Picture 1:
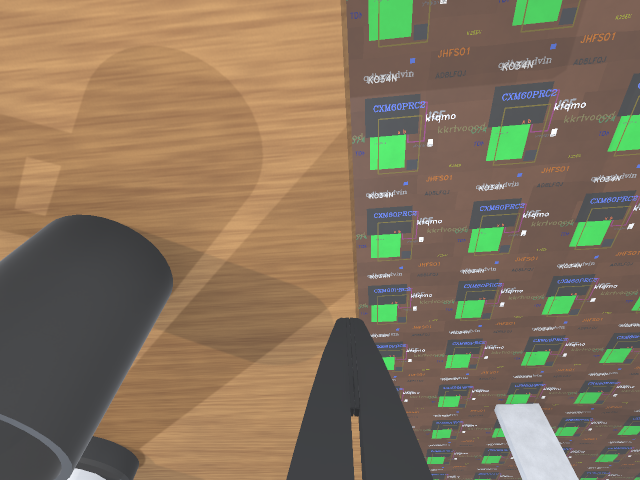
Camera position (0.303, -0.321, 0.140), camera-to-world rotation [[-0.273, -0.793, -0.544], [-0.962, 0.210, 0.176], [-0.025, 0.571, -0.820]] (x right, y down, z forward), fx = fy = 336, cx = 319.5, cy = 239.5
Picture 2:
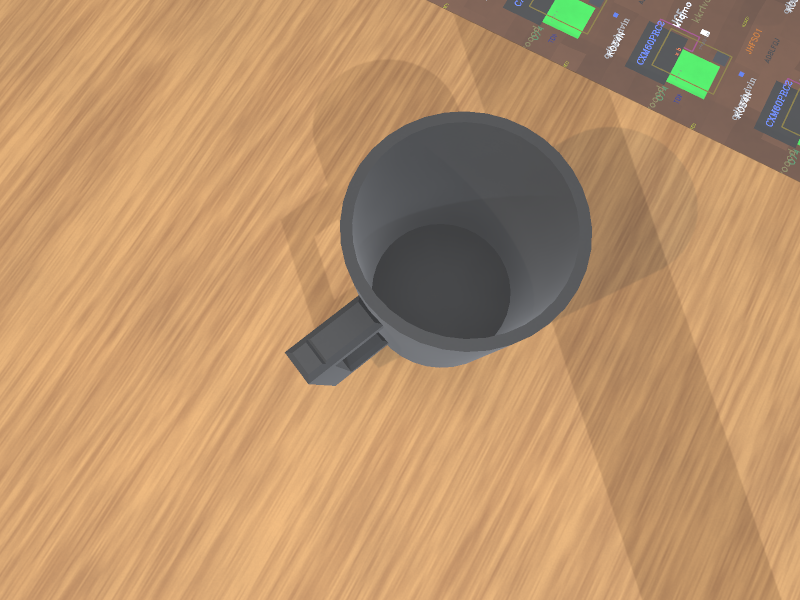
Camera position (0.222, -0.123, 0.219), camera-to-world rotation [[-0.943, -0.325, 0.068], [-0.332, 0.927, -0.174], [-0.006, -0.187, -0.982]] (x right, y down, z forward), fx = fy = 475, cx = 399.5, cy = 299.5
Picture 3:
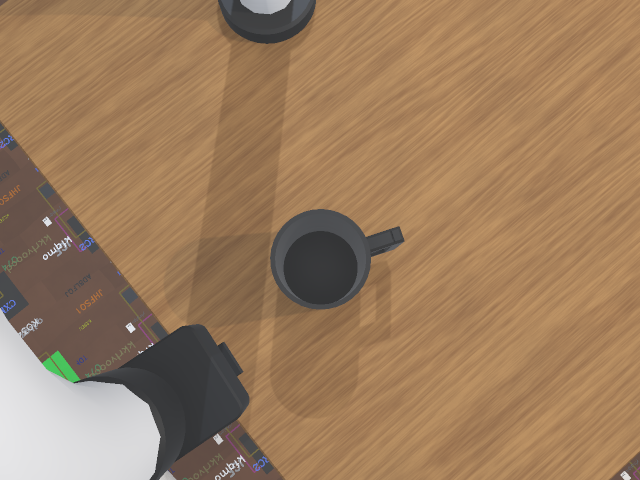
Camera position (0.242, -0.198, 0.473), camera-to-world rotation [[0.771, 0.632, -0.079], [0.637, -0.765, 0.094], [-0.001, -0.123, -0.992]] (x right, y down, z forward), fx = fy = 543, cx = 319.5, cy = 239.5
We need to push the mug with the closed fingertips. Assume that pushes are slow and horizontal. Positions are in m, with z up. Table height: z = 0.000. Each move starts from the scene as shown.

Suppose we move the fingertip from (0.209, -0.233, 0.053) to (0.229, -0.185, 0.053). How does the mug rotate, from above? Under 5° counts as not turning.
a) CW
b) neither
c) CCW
c

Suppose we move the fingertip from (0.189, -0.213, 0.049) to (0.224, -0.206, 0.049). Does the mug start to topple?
No.
